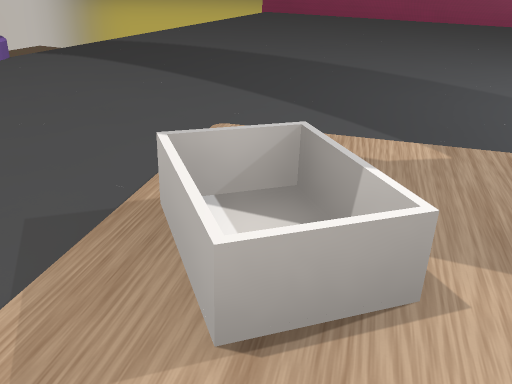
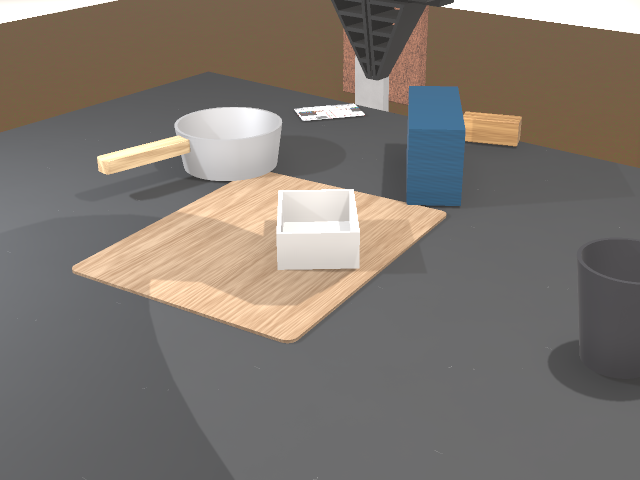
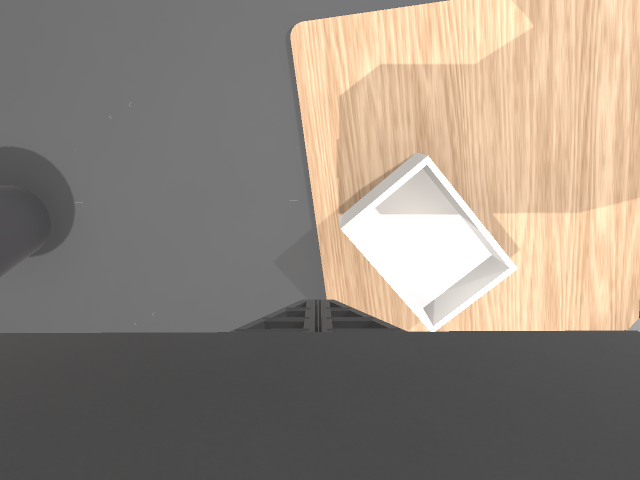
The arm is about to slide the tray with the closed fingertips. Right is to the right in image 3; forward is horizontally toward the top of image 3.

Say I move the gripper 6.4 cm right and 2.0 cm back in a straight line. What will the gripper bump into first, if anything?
Nothing
